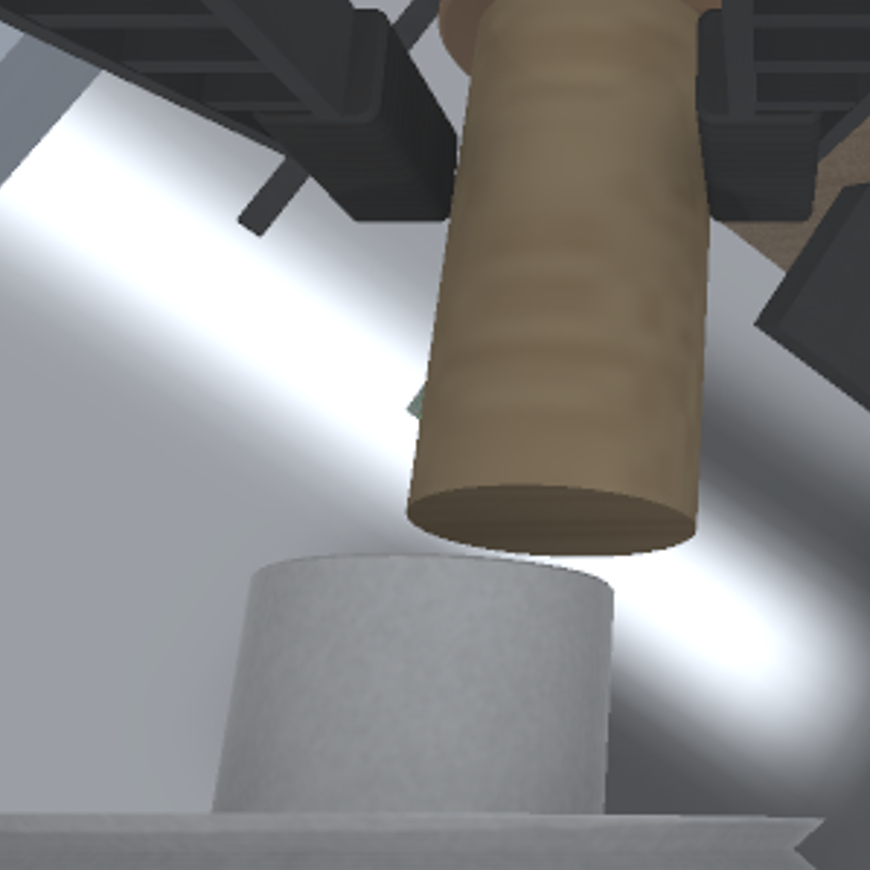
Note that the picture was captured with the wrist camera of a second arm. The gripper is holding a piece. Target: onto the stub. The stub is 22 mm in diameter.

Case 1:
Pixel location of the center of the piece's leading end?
(437, 585)
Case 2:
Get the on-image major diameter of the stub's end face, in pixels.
290 px
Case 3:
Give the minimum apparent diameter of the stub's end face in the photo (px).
70 px
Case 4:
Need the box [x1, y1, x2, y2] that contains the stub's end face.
[406, 484, 696, 557]
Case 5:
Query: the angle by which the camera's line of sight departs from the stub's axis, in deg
76°
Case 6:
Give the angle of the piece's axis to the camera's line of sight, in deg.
81°
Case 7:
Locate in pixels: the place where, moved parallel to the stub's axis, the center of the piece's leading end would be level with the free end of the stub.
(445, 523)
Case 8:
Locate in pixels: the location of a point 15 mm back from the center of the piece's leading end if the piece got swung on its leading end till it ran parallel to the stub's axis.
(407, 805)
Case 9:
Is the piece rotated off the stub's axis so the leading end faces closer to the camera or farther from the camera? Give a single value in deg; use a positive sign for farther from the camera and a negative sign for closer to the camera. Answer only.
-2
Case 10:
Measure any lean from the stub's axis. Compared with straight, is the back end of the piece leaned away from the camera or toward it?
Away from the camera
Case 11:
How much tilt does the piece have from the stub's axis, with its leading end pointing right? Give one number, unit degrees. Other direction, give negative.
-2
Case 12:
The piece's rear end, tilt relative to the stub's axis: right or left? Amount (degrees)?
Right, 2°
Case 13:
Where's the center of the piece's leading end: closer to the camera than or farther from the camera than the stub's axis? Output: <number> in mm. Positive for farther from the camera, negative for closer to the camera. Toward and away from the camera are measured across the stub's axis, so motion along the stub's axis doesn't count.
2.0
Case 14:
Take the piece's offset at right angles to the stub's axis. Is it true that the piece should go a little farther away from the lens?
No
